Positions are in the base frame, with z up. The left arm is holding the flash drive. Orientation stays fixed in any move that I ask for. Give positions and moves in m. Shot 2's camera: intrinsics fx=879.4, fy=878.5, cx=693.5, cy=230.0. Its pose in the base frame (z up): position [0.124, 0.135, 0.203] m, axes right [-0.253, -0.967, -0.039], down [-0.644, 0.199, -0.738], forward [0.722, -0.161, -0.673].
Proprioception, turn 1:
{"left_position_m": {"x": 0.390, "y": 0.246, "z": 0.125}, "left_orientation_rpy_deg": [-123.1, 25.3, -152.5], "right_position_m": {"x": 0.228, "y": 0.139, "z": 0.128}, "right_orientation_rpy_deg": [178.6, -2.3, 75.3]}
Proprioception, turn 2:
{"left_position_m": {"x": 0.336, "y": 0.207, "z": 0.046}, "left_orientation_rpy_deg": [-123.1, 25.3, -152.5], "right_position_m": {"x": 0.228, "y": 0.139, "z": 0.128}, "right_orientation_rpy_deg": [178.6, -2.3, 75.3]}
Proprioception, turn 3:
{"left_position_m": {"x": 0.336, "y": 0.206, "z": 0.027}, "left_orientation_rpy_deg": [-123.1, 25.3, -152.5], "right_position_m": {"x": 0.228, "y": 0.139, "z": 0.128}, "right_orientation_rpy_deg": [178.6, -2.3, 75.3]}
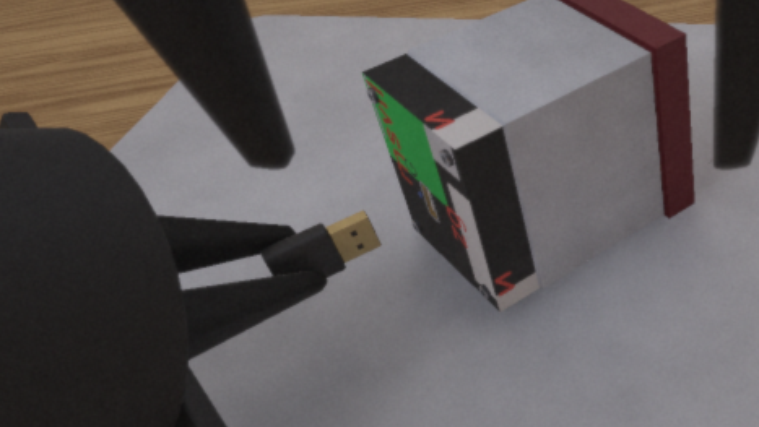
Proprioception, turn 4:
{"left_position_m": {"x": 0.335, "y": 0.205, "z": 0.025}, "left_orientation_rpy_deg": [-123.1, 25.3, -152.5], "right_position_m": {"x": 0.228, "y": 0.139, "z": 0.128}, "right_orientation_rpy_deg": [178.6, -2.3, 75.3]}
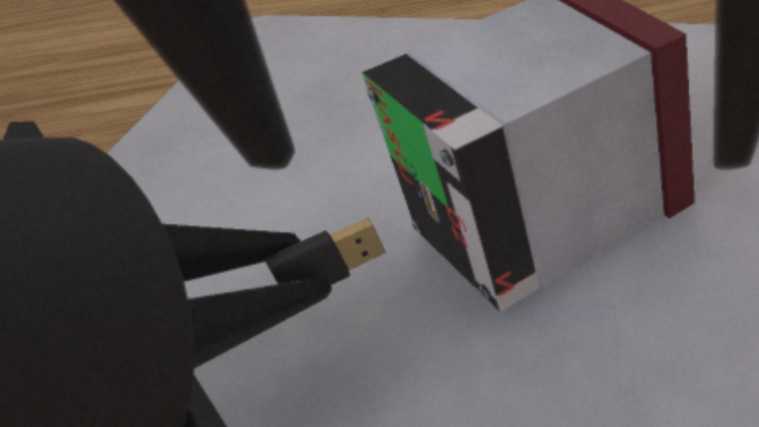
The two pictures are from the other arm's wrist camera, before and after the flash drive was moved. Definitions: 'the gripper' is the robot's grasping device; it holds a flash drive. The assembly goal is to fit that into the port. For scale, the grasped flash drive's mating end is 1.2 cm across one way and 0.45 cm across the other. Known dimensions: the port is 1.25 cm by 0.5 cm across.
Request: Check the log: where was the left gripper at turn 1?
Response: {"x": 0.390, "y": 0.246, "z": 0.125}
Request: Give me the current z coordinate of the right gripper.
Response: 0.128 m
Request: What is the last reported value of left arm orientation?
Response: [-123.1, 25.3, -152.5]
